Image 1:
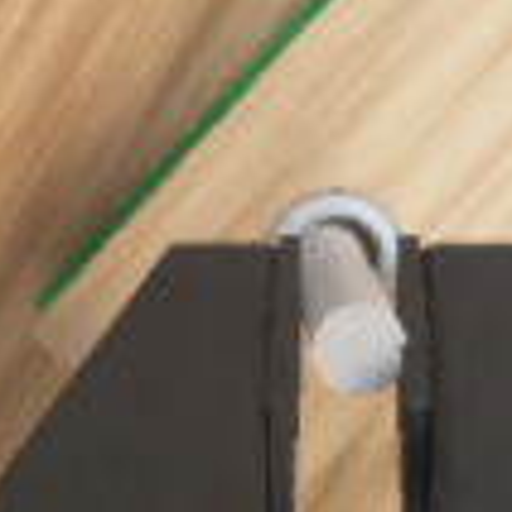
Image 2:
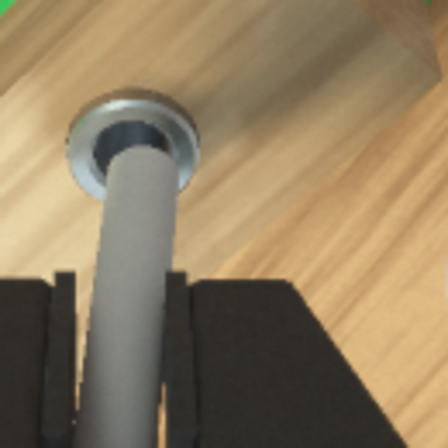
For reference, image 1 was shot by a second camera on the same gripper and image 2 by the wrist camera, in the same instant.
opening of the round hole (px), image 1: [337, 258]
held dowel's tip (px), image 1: [326, 262]
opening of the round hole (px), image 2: [132, 158]
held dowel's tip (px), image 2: [143, 175]
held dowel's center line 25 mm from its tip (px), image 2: [120, 397]
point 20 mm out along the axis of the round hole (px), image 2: [133, 325]
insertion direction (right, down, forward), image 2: [0.00, -0.59, 0.81]
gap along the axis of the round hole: 2.2 mm
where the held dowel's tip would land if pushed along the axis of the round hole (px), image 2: [143, 158]
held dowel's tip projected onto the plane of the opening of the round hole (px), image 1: [326, 257]
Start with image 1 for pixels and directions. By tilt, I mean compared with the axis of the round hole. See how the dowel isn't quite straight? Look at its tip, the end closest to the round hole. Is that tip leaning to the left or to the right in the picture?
Left
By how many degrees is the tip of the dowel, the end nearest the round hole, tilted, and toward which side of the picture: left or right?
4° to the left
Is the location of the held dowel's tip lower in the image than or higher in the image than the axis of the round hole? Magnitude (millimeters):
higher, 0.1 mm
